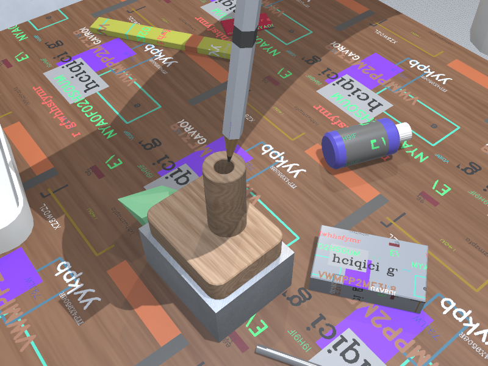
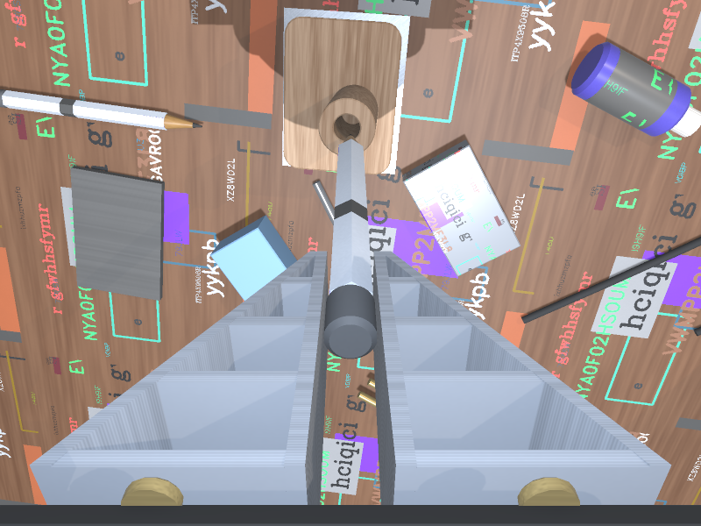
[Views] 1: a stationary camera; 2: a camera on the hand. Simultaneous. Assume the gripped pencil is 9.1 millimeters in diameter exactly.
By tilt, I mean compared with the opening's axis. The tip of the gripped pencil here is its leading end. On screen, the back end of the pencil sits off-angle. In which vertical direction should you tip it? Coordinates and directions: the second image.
Up

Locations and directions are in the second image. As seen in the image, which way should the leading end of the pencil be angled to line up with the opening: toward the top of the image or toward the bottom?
bottom

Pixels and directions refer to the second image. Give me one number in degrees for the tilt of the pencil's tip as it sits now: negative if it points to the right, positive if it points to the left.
+4°

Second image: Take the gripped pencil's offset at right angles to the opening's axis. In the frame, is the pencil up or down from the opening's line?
It's down from the line in the frame.

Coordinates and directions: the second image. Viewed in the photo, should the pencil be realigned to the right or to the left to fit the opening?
Left

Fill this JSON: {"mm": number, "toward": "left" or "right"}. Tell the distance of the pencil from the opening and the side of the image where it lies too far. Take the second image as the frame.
{"mm": 2, "toward": "right"}
